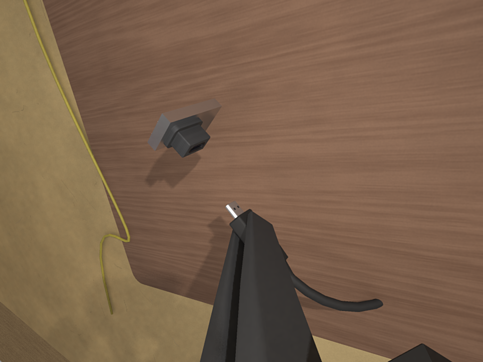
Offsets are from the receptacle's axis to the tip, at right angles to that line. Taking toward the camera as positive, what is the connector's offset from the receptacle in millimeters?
-5.0 mm
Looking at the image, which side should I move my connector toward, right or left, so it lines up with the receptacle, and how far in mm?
Right, 5.8 mm
